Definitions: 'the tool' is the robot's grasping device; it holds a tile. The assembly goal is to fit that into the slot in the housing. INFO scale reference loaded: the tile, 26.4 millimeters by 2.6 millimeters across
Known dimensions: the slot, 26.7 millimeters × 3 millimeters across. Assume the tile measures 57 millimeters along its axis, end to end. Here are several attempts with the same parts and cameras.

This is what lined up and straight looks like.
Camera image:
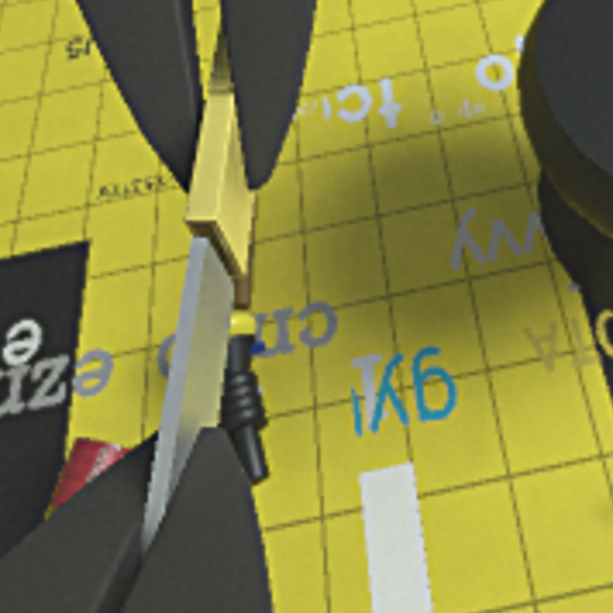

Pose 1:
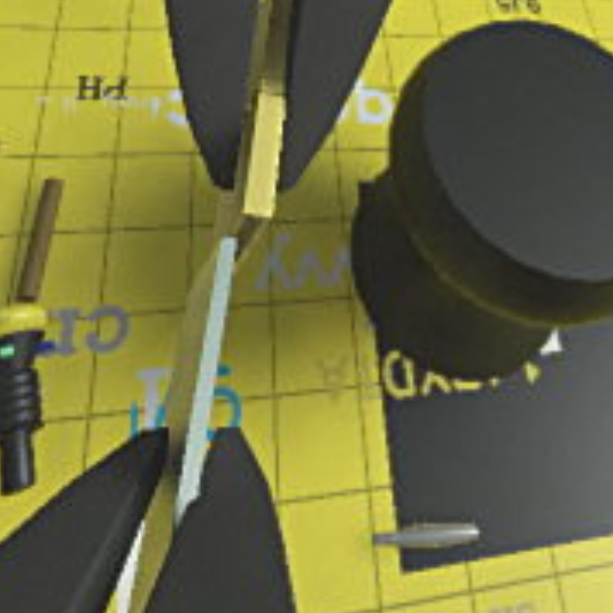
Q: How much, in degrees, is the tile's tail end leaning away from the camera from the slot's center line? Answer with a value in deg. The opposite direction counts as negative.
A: -2
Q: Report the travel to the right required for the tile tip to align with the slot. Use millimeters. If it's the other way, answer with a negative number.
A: 4.3
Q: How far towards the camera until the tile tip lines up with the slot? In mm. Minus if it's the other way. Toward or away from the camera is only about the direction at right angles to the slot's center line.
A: -0.1
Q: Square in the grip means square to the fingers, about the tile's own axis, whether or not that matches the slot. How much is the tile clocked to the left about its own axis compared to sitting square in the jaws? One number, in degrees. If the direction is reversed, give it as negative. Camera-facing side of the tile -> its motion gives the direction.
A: -24
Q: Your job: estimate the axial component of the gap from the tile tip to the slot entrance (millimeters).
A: 4.1

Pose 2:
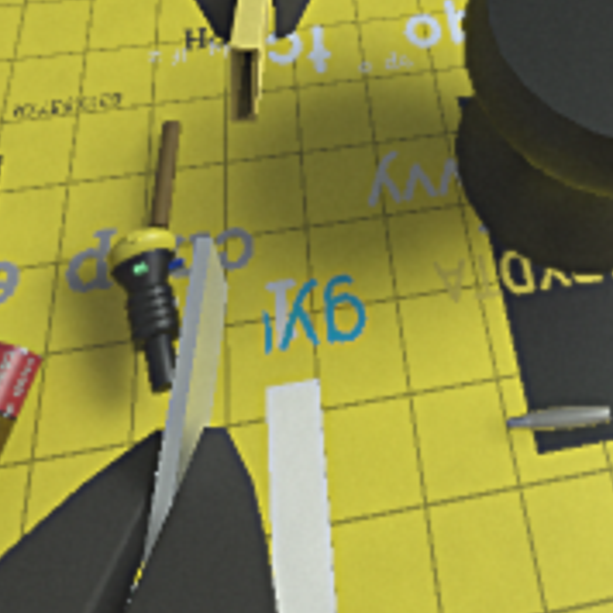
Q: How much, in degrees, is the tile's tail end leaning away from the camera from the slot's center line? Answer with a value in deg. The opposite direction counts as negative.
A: 0
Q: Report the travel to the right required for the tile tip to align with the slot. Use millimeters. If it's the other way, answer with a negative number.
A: 0.8
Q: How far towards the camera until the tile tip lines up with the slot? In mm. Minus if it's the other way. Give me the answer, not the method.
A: 10.7
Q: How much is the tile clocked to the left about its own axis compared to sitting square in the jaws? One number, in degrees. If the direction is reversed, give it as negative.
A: -5
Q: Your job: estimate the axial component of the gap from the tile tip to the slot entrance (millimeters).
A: 29.9

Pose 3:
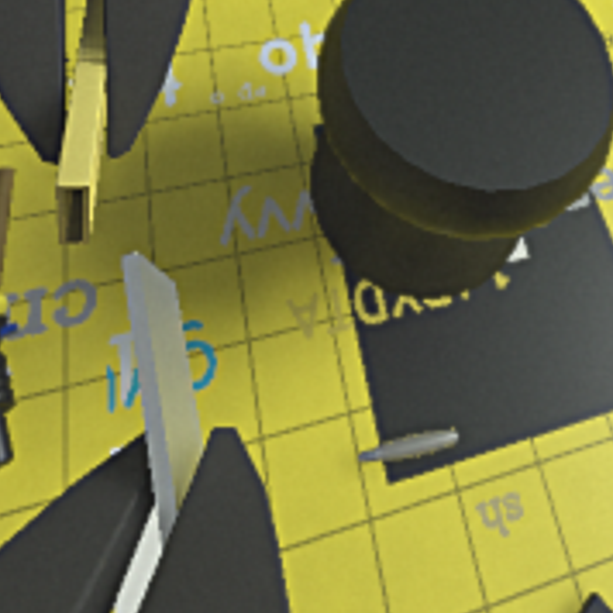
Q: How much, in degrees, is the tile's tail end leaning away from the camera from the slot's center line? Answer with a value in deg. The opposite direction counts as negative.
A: 0
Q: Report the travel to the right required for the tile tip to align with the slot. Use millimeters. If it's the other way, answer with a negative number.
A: -14.2
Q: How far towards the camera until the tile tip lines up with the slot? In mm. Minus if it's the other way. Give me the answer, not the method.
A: -4.8
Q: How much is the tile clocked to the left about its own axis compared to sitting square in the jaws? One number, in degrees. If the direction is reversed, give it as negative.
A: -1
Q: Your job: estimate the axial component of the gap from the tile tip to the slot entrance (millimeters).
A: 11.2

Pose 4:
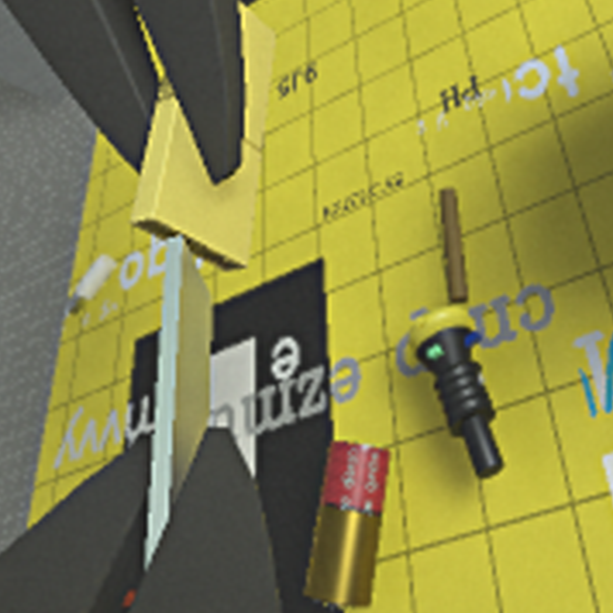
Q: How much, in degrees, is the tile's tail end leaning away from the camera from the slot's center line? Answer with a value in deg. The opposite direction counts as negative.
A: -7
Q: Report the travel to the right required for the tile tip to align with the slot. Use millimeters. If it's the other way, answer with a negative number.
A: -0.4
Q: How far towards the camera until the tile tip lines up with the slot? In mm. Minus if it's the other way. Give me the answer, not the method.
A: -2.4
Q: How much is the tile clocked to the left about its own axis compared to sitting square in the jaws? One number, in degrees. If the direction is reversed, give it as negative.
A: 0
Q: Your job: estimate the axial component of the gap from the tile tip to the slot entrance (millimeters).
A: 4.6

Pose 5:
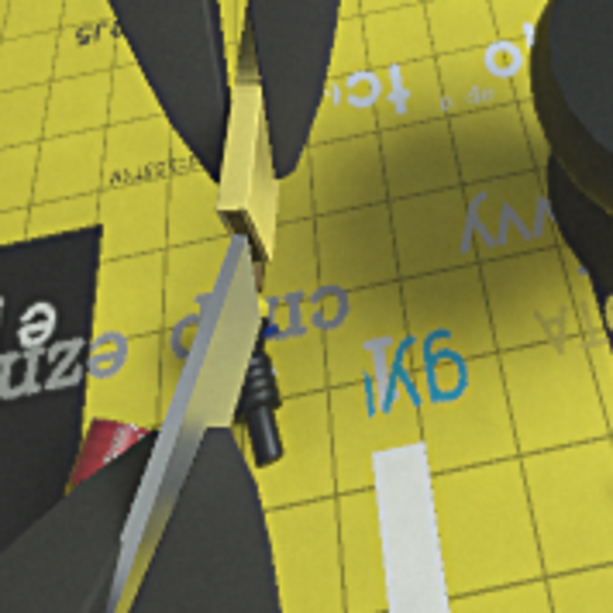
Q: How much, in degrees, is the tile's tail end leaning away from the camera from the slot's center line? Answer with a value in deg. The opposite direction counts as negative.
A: -16
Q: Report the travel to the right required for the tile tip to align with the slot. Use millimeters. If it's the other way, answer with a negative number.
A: -1.4
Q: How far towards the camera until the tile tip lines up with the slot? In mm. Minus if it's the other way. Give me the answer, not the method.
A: 6.8
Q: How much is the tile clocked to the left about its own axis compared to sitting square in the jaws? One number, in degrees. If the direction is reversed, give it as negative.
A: -1
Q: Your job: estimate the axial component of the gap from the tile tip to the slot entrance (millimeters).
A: 5.1
